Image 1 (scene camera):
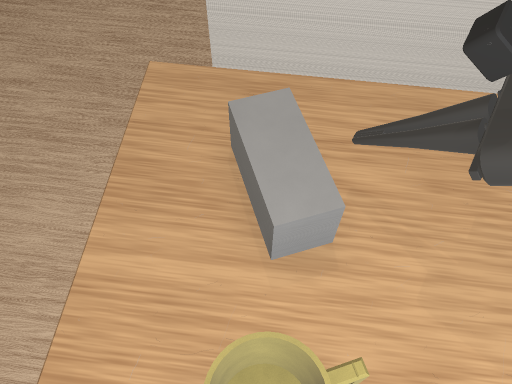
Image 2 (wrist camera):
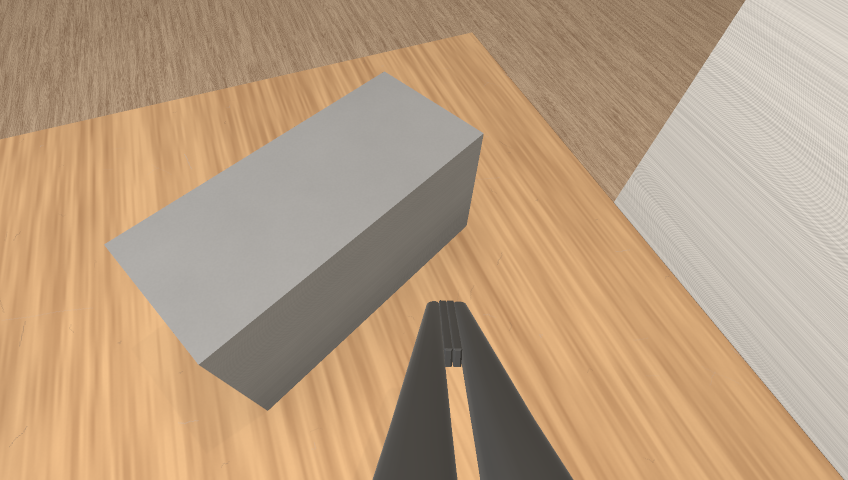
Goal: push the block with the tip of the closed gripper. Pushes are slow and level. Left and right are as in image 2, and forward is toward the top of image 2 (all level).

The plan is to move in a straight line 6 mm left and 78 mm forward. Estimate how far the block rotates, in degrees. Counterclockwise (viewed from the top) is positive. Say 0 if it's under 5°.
16

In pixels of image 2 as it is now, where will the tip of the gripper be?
[427, 143]

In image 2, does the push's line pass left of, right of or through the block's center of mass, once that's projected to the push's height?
Right of it

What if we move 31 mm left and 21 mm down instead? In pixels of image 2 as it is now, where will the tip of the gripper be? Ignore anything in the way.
[361, 329]

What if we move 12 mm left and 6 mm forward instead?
[412, 292]

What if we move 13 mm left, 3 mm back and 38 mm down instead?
[408, 352]
